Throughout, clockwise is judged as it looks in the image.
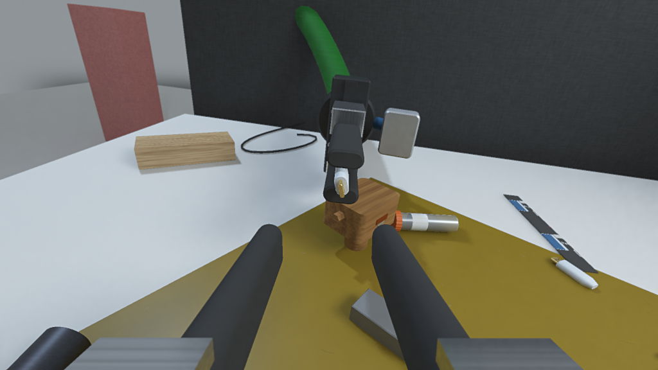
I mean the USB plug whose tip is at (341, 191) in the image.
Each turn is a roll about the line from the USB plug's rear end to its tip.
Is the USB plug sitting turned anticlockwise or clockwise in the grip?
anticlockwise
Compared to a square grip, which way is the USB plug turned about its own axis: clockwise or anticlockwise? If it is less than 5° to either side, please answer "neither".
anticlockwise
